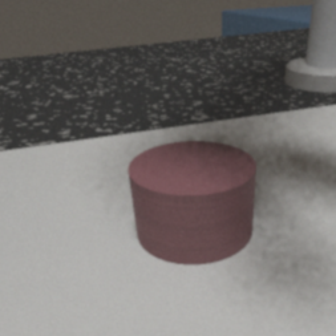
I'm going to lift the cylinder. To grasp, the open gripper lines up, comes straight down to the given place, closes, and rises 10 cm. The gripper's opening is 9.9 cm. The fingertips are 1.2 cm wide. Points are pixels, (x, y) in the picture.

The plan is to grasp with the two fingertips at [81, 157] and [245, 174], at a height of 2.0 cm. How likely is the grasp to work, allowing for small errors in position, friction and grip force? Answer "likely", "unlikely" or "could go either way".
unlikely
